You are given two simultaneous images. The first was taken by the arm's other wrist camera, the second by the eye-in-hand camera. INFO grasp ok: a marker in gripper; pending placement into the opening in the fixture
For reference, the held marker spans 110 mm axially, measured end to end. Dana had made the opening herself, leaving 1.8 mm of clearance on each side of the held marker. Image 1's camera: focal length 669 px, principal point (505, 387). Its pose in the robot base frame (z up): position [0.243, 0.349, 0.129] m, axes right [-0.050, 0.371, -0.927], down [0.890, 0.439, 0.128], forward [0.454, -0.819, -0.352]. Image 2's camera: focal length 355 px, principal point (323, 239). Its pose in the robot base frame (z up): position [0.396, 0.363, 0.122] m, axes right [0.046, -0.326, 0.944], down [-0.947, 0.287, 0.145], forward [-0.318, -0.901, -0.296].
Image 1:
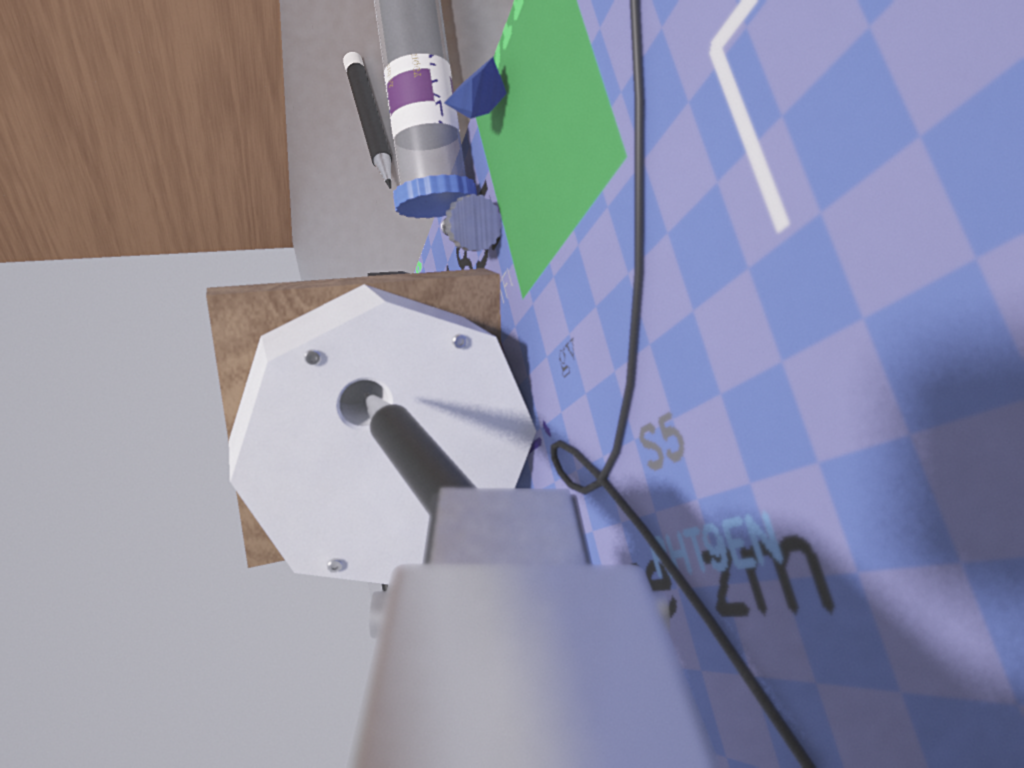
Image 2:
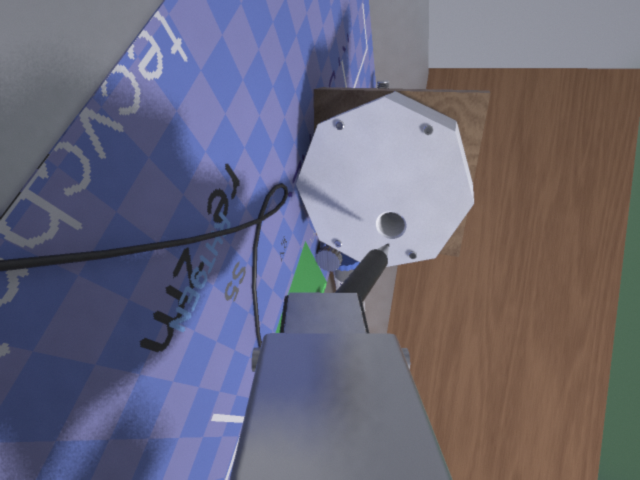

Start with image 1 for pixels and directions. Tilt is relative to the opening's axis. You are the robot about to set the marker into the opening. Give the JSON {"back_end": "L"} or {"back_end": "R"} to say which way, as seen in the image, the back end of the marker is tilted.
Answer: {"back_end": "R"}
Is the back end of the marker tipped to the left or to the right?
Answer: right
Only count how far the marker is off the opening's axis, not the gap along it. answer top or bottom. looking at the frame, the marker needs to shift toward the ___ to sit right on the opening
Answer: bottom
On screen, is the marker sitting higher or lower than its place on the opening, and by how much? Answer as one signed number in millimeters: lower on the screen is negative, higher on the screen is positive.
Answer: +6.6 mm
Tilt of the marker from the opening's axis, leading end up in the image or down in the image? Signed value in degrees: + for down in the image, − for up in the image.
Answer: -5
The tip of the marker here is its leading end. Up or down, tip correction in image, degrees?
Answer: Down 5°
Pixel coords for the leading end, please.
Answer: (366, 393)
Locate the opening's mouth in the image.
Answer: (364, 404)
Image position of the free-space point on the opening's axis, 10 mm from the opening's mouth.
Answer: (371, 415)
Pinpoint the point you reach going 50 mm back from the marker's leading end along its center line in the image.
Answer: (431, 474)
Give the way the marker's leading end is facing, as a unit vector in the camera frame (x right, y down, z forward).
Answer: [-0.46, -0.35, 0.81]
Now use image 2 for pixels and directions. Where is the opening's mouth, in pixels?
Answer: (390, 225)
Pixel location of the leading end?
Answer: (388, 244)
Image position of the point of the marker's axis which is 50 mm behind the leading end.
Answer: (357, 286)
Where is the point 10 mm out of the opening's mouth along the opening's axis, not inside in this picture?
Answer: (387, 232)
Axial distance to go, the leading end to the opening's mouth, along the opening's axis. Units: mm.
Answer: 10.2 mm
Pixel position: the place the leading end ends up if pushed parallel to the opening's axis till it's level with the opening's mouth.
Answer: (391, 236)
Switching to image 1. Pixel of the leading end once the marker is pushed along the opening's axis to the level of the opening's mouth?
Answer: (359, 383)
